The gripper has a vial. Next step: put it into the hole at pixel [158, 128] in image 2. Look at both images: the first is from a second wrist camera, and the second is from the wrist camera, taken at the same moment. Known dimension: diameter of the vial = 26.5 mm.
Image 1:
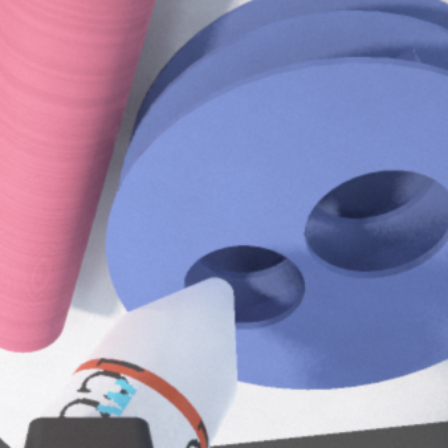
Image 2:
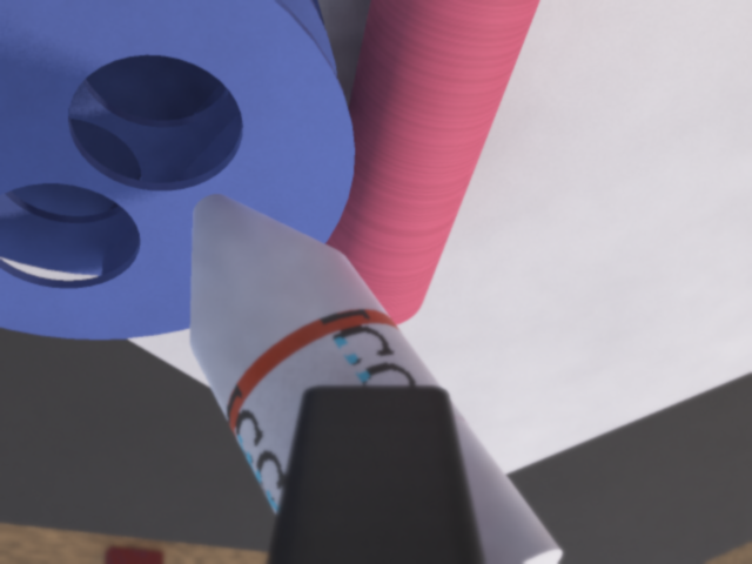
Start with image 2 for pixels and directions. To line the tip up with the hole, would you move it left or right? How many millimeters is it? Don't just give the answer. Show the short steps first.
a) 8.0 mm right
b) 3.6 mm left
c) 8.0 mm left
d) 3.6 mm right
Tip at x=211, y=209, hole at x=158, y=128
Gap along the axis ≈ 10.6 mm
Pushed straight in, it lands at x=208, y=167
Its miss has a component of 48.7 px right
Scale that way ≈ 6.11 px/mm
Offset = 48.7 / 6.11 = 8.0 mm
Answer: c
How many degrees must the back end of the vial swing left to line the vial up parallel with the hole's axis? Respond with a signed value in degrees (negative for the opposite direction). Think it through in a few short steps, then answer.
Tip at x=211, y=209
30 mm back along its center line: x=293, y=341
If it were straight, that would be at x=222, y=357
The difference has a component of 72.3 px right
At about 7.11 px/mm, that's 72.3 / 7.11 = 10.2 mm
Its back end leans asin(10.2 / 30) = 20° that way, so its tip points left
Answer: +20
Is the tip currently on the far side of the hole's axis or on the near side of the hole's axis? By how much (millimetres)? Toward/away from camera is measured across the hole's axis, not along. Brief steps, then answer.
Image 2: tip at x=211, y=209, hole at x=158, y=128
Image 1: tip at x=218, y=290, hole at x=242, y=290
Let g be the gap along the axis, d the offset away from image 2's camera, and s the offset to the right in image 2
s ≈ 8.0 mm
In image 2 it looks 12.7 mm out along the axis: 0.61 g + 0.79 d - 0.04 s = 12.7
In image 1 it looks 0.1 mm out along the axis: 0.71 g - 0.67 d - 0.23 s = 0.1
Solving: g = 10.6 mm, d = 8.3 mm
Answer: far side, 8.3 mm
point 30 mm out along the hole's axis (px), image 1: x=238, y=396
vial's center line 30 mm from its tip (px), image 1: x=154, y=388
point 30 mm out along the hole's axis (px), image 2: x=159, y=263
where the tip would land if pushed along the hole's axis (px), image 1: x=220, y=256
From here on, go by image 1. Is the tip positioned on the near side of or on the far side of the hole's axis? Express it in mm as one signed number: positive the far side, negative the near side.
-10.3
